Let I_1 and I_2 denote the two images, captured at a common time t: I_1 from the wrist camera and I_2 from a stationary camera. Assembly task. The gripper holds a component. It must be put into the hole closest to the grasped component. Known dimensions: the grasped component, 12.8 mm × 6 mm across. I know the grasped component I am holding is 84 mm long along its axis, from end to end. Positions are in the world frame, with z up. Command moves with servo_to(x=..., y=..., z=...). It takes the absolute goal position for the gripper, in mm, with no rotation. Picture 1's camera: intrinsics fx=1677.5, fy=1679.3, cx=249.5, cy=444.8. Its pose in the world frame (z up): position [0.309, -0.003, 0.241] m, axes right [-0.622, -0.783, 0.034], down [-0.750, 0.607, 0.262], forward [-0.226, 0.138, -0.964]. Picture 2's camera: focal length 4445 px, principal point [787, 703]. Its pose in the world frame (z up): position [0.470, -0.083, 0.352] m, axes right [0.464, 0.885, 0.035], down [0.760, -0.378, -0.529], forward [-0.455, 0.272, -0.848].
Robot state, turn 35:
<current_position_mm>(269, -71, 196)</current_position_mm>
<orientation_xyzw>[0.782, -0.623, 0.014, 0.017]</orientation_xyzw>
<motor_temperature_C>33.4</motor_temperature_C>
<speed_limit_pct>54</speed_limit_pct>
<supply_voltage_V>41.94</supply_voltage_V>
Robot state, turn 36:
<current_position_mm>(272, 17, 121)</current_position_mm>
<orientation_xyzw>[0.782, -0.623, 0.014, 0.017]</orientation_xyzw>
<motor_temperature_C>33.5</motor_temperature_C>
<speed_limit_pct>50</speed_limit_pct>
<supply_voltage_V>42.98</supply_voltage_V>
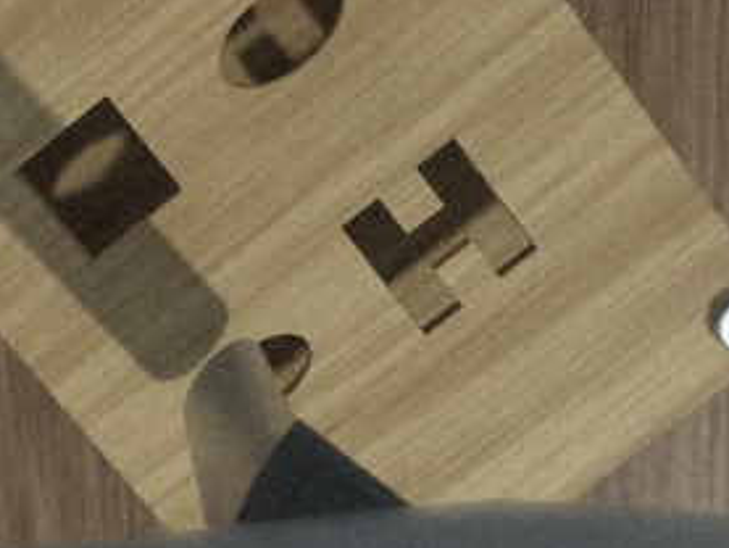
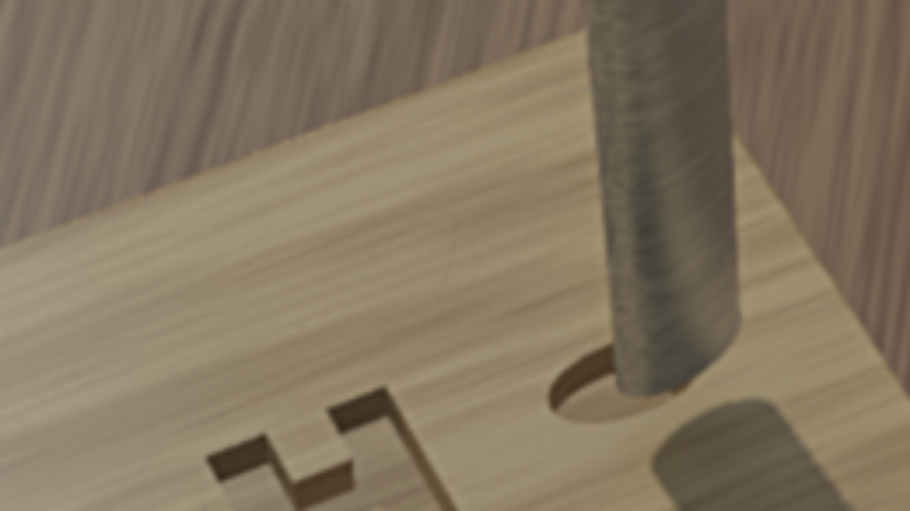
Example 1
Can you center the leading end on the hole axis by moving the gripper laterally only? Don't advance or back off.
servo_to(x=268, y=14, z=121)
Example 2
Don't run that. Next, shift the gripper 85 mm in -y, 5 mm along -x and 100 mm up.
servo_to(x=267, y=-68, z=221)
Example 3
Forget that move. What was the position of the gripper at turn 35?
(269, -71, 196)
